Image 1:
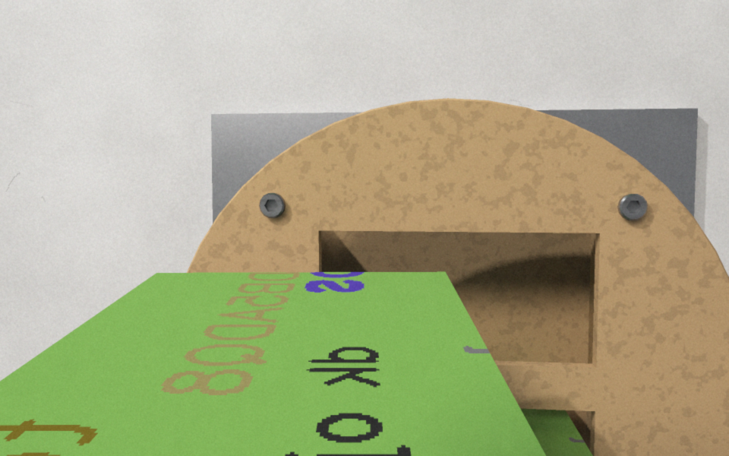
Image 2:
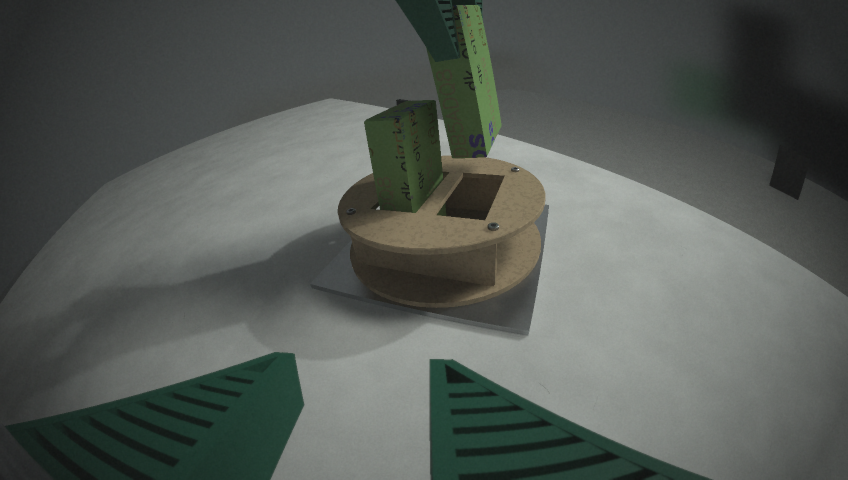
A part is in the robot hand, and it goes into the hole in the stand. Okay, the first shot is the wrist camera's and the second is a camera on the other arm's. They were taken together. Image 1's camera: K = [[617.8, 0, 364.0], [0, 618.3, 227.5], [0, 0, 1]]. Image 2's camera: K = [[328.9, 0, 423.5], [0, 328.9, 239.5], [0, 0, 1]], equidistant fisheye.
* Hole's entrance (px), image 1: [455, 298]
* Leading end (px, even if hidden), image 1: [302, 326]
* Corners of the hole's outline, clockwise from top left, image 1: [318, 230], [599, 233], [596, 368], [319, 359]
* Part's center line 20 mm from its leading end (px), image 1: [288, 369]
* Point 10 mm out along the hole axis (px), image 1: [457, 307]
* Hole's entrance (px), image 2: [472, 192]
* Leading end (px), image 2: [479, 141]
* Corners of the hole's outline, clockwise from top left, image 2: [463, 172], [504, 175], [485, 220], [432, 214]
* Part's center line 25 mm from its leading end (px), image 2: [472, 103]
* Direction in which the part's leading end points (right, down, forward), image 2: [0.23, 0.78, 0.58]
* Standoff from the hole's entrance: 22.5 mm
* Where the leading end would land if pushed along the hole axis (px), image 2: [480, 174]
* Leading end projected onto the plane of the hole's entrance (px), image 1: [324, 303]

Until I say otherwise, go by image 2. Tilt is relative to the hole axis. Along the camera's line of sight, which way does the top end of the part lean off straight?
Toward the camera

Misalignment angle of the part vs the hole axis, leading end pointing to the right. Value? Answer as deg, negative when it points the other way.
7

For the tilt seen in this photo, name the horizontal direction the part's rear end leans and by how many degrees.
Left, 7°

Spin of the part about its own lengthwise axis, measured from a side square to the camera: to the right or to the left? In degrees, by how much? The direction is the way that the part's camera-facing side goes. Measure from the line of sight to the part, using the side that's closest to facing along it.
16° left

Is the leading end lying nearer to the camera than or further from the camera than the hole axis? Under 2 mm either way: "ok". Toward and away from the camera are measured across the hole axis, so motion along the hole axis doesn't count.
Further

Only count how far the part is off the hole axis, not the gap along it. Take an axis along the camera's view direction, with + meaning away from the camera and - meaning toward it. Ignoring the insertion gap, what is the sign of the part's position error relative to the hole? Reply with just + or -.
+

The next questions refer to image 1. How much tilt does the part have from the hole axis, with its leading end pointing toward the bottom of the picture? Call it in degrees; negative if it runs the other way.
-6
